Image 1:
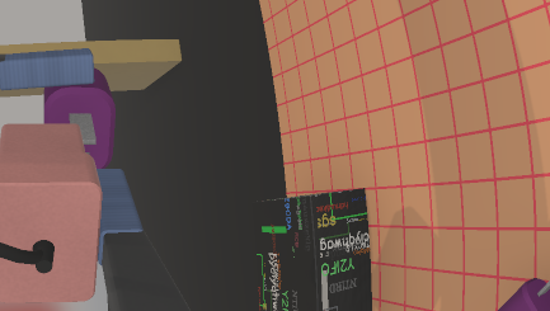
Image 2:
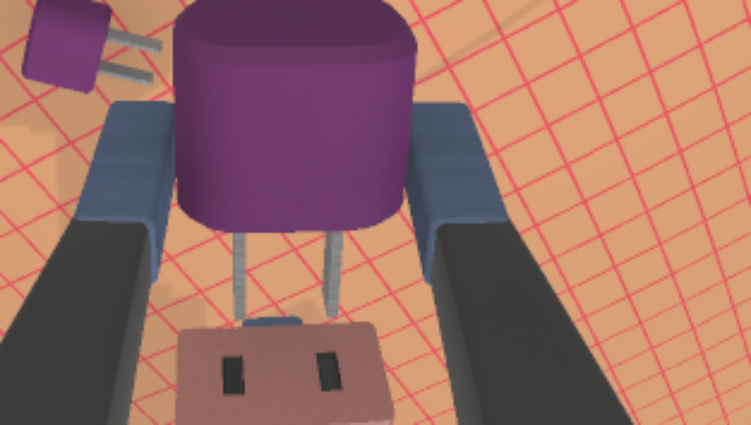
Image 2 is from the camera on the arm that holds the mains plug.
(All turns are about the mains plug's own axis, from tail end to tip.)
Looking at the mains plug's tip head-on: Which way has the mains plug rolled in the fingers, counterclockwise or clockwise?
Clockwise
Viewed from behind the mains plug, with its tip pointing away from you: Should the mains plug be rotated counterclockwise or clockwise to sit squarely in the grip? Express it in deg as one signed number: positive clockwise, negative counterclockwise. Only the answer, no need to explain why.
4
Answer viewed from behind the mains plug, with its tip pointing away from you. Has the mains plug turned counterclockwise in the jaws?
Yes
